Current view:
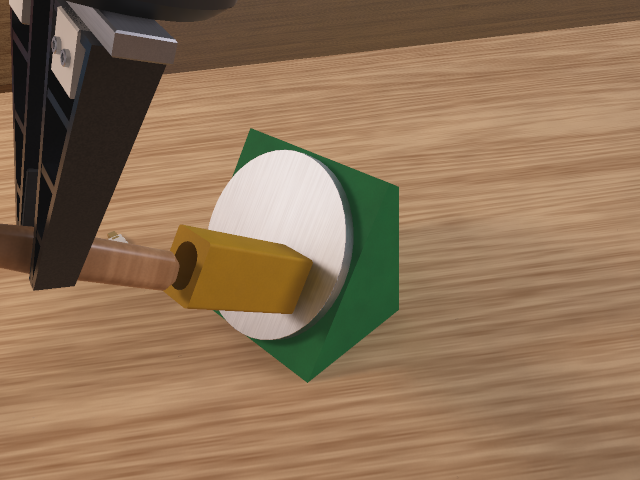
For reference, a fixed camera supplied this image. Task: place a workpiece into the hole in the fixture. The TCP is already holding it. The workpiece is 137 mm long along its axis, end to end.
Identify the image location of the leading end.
(173, 272)
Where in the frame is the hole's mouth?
(183, 265)
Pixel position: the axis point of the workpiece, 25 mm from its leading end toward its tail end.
(119, 263)
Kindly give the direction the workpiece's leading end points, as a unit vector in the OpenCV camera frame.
[0.64, 0.17, 0.75]
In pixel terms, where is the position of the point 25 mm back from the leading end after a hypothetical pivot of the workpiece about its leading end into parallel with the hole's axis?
(120, 266)
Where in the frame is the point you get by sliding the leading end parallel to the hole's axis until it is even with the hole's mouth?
(180, 272)
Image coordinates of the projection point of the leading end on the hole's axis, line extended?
(176, 264)
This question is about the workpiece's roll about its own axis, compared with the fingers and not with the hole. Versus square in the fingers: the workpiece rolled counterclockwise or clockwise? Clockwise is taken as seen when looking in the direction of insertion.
counterclockwise
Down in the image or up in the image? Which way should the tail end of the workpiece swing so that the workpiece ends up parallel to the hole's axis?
down
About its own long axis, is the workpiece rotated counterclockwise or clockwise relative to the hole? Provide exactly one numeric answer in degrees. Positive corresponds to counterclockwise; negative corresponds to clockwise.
9.7
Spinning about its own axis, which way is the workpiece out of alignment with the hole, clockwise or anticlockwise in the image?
It's out anticlockwise.
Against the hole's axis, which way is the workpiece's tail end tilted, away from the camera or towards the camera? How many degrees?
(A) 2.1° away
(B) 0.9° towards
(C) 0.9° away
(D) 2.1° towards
A
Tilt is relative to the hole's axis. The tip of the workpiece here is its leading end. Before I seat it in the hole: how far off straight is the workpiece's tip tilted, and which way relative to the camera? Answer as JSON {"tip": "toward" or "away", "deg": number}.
{"tip": "toward", "deg": 2.1}
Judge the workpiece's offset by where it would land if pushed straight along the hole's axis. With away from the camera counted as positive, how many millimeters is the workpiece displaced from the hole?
1.2 mm
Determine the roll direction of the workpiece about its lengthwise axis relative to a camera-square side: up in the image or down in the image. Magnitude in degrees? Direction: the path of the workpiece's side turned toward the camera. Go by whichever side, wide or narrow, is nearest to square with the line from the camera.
8.7° down
